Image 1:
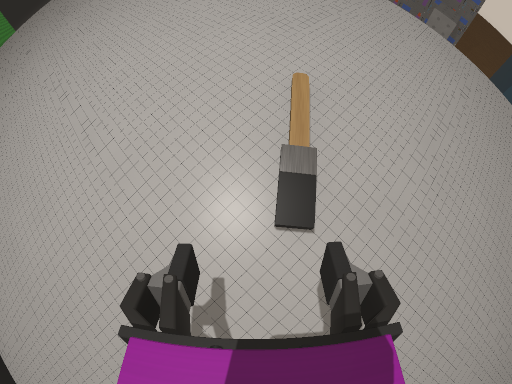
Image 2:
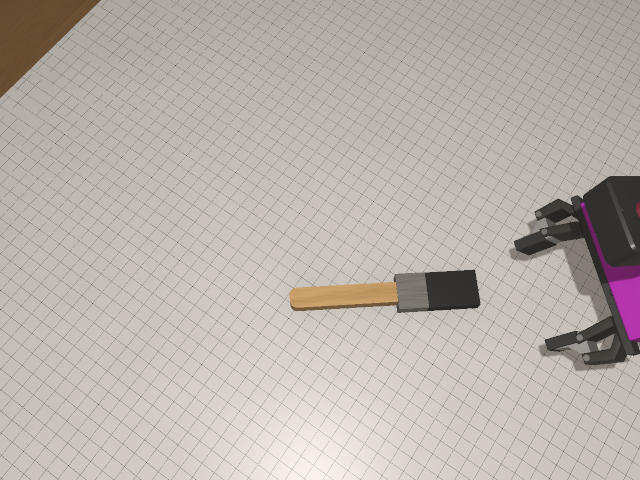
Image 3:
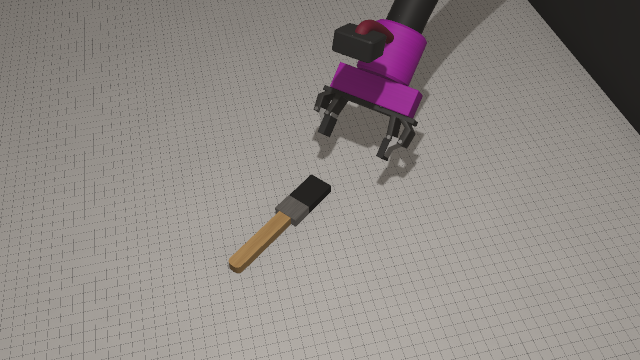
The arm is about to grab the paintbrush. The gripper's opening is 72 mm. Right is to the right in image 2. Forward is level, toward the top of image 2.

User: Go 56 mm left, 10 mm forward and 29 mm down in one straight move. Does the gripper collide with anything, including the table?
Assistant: No.
